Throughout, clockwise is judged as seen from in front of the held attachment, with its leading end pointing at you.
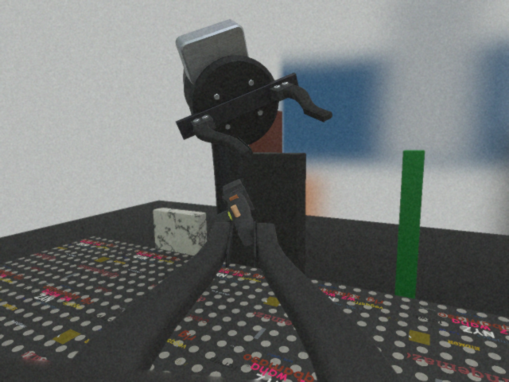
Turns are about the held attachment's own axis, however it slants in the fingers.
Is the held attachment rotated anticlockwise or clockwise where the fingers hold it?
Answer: Clockwise
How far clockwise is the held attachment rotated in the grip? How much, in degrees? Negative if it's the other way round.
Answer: 26
